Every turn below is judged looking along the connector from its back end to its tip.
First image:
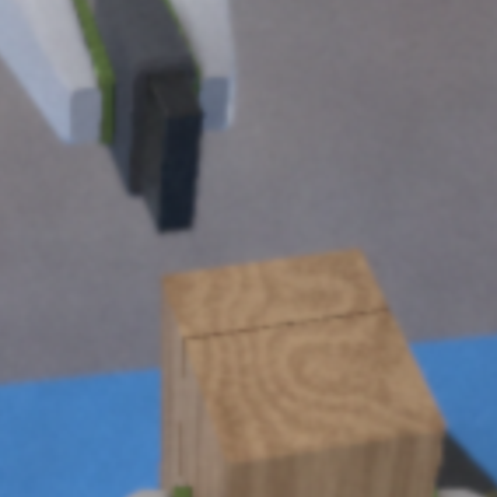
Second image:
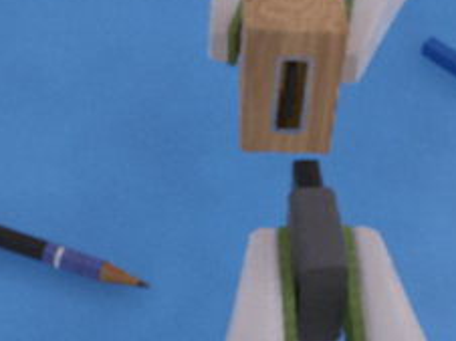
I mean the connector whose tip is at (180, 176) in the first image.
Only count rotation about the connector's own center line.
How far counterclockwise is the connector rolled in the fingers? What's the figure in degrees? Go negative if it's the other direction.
0
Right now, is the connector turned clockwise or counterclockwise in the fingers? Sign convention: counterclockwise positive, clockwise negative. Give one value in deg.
0
